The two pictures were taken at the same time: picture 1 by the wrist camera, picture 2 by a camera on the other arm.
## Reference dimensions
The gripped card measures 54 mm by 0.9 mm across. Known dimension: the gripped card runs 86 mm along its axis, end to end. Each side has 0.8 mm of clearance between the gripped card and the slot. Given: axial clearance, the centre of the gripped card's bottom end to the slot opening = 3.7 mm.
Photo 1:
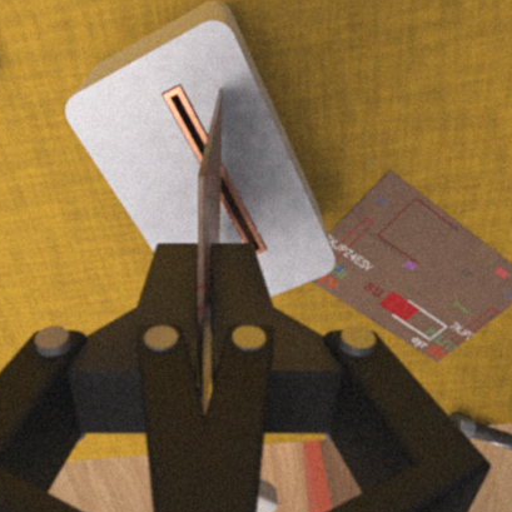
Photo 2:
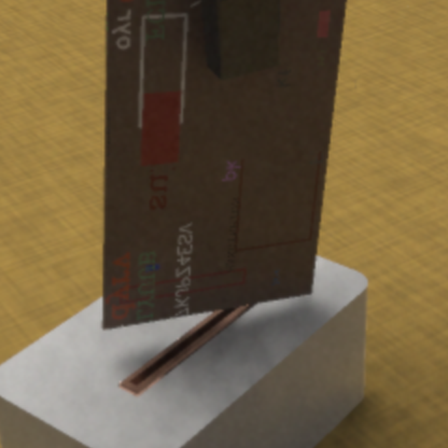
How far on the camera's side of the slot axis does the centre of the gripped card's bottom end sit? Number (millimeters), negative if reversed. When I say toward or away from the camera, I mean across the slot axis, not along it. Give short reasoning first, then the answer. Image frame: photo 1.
Photo 1: tip at (219, 184), slot at (218, 179)
Photo 2: tip at (211, 311), slot at (212, 323)
Let g be the gap along the axis, d the offset away from photo 1's camera, and s the offset to the right in photo 1
s ≈ 0.1 mm
In photo 1 it looks 1.5 mm out along the axis: 0.4 g + 0.91 d = 1.5
In photo 2 it looks 2.9 mm out along the axis: 0.8 g - 0.22 d - 0.56 s = 2.9
Solving: g = 3.7 mm, d = 0.0 mm
So: 0.0

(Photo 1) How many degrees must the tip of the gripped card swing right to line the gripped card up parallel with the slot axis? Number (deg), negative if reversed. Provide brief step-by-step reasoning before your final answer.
Tip at (219, 184)
50 mm back along its center line: (211, 253)
If it were straight, that would be at (218, 280)
The difference has a component of 7.4 px left
At about 4.65 px/mm, that's 7.4 / 4.65 = 1.6 mm
Its back end leans asin(1.6 / 50) = 2° that way, so its tip points right
So: -2

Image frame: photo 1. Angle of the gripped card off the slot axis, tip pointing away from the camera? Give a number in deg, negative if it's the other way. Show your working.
Tip at (219, 184)
50 mm back along its center line: (211, 253)
If it were straight, that would be at (218, 280)
The difference has a component of 26.1 px toward the camera
At about 3.9 px/mm, that's 26.1 / 3.9 = 6.7 mm
Its back end leans asin(6.7 / 50) = 8° that way, so its tip points away from the camera
So: 8

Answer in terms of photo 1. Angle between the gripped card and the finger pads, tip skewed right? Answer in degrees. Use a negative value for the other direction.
3

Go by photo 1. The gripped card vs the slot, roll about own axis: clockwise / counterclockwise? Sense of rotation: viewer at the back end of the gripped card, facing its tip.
Clockwise
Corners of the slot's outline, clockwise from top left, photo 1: (169, 97), (177, 93), (260, 249), (253, 252)
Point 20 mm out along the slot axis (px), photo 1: (218, 209)
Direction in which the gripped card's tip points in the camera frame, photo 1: [0.06, -0.44, 0.90]
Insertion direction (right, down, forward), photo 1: [0.02, -0.56, 0.83]
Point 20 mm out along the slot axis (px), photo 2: (207, 254)
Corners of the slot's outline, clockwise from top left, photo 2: (128, 381), (277, 268), (284, 271), (136, 385)
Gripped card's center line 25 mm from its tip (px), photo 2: (217, 217)
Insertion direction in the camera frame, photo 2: [0.02, 0.83, 0.56]
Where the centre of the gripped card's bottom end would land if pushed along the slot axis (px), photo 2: (212, 323)
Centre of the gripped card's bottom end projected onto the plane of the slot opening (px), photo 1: (219, 179)
